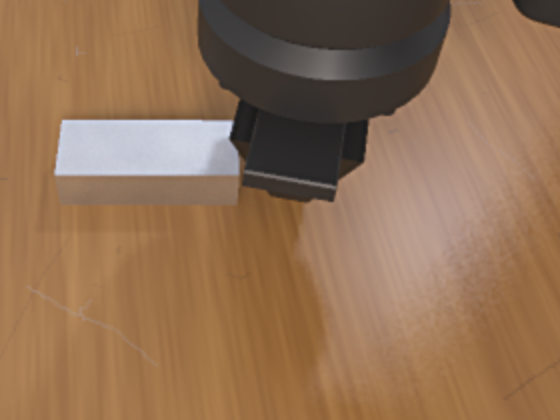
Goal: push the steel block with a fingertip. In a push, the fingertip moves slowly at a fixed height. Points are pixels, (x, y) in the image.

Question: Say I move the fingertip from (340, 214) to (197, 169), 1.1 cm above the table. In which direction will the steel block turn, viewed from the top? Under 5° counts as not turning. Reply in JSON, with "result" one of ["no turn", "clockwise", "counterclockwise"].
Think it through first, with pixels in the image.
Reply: In the image, it goes mostly left.
The center of mass is at (149, 162). Projected to the push's height, it's at (148, 156).
The push's line passes through the center of mass.
Pushing left, through the center of mass, slides it with almost no turn.
Answer: {"result": "no turn"}
